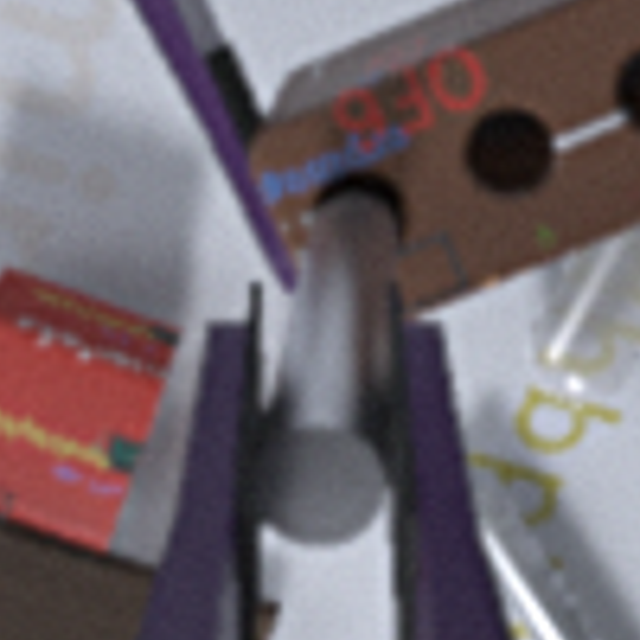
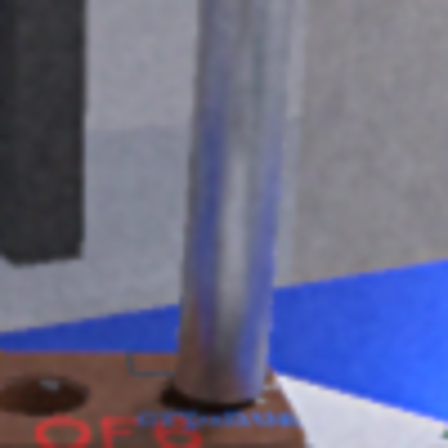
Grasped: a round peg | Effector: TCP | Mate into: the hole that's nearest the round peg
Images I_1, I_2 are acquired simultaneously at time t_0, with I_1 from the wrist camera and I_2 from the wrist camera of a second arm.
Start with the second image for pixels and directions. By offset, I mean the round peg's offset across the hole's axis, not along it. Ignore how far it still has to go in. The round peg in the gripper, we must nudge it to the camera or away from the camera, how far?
To the camera, 2.5 mm.
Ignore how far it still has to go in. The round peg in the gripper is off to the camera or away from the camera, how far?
Away from the camera, 2.5 mm.
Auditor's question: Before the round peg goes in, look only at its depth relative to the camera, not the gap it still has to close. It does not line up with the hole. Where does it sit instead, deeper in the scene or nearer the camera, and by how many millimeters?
Deeper in the scene, 2.5 mm
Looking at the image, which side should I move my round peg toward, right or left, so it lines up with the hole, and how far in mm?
Left, 1.5 mm
